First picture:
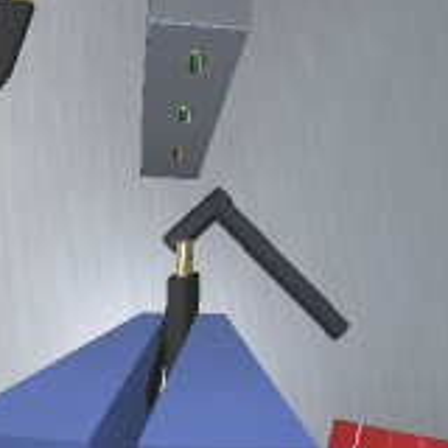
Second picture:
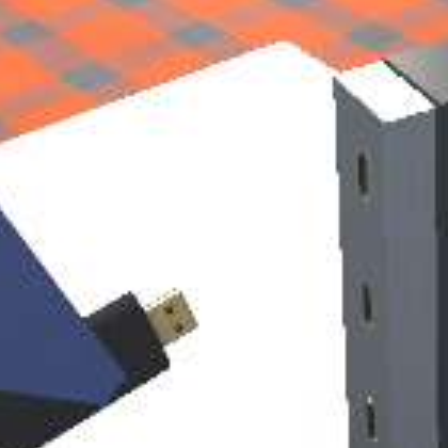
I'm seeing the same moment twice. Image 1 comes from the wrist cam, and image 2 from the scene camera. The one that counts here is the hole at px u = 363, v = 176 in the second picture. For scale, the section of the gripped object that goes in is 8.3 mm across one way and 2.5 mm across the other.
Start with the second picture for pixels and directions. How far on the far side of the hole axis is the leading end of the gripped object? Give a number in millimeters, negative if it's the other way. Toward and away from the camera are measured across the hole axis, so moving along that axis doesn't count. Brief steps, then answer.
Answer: The second picture: tip at (189, 306), hole at (363, 176)
The first picture: tip at (185, 241), hole at (197, 63)
Let g be the gap along the axis, d the offset away from the second picture's camera, and s the offset downward in the second picture
s ≈ 11.6 mm
In the second picture it looks 34.2 mm out along the axis: 0.92 g + 0.39 d - 0.01 s = 34.2
In the first picture it looks -0.8 mm across the axis (right is positive): -0.84 d + 0.54 s = -0.8
Solving: g = 33.7 mm, d = 8.4 mm
Answer: 8.4
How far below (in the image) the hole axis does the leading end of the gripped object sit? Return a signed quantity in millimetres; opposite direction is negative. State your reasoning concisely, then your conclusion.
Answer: Tip at (189, 306), hole at (363, 176)
Gap along the axis ≈ 33.6 mm
Pushed straight in, it lands at (366, 246)
Its miss has a component of 67.4 px toward the bottom of the picture
Scale that way ≈ 5.8 px/mm
Offset = 67.4 / 5.8 = 11.6 mm
Answer: 11.6
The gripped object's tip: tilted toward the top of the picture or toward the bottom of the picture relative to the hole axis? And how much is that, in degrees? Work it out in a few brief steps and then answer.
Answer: Tip at (189, 306)
30 mm back along its center line: (27, 403)
If it were straight, that would be at (13, 365)
The difference has a component of 40.9 px toward the bottom of the picture
At about 6.35 px/mm, that's 40.9 / 6.35 = 6.4 mm
Its tail end leans asin(6.4 / 30) = 12° that way, so its tip points toward the top of the picture
Answer: 12° up
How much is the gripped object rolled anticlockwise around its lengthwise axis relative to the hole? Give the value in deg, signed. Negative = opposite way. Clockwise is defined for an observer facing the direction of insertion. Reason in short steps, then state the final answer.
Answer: Across its tip, its midline runs from (179, 286) to (199, 325)
Matched to the hole, that would run from (181, 288) to (197, 323)
So it's rolled about 14° anticlockwise
Answer: 14
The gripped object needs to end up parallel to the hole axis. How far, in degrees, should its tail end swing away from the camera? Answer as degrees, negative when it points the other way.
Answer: -9
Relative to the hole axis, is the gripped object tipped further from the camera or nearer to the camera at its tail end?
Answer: Further
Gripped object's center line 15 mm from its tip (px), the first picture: (183, 312)
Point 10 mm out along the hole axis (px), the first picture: (194, 107)
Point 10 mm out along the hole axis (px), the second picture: (311, 192)
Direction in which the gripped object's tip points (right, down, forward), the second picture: [0.84, -0.46, 0.29]
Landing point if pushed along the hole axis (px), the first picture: (192, 92)
